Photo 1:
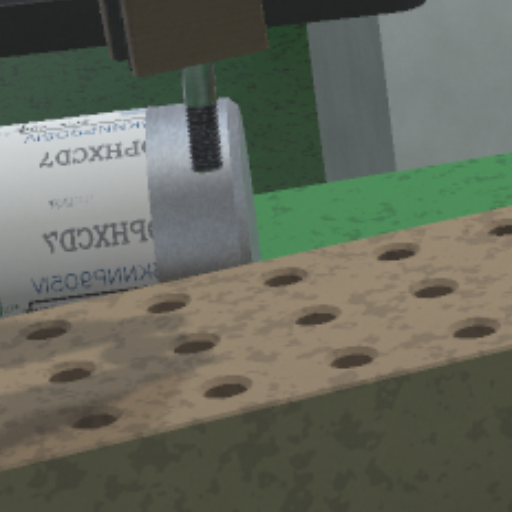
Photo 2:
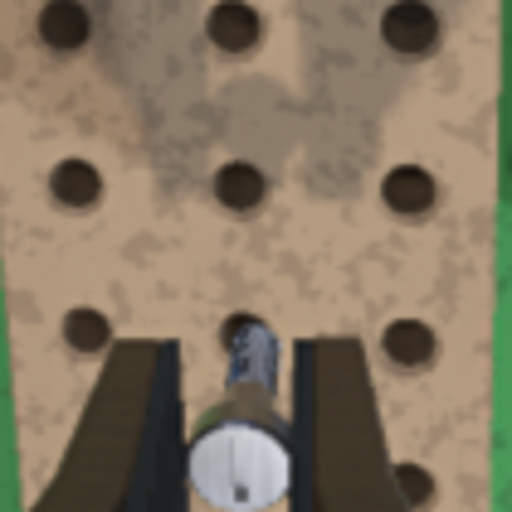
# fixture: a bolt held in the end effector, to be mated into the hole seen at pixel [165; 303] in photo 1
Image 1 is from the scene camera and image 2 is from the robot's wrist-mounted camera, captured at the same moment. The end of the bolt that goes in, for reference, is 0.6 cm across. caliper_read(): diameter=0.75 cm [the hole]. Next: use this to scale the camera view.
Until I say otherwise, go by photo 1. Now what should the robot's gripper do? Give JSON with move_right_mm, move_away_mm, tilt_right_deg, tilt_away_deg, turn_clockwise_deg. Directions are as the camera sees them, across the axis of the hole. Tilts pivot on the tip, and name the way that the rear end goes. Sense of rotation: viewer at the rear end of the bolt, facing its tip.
{"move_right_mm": -10.8, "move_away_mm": 14.9, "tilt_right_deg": -2, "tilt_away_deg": -3, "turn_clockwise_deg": 0}
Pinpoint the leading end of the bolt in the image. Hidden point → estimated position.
[207, 168]
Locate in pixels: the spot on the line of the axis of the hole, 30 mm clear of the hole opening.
[144, 149]
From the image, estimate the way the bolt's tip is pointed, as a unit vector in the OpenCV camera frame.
[0.08, 0.99, 0.14]
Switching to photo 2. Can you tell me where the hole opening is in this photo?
[408, 192]
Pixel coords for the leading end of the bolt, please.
[256, 345]
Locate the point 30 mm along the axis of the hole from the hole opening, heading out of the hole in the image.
[401, 292]
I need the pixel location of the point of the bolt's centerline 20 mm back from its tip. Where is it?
[243, 443]
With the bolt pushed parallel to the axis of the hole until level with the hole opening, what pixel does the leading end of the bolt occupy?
[283, 243]
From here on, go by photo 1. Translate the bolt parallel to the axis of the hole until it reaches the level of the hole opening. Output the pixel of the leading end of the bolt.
[228, 322]
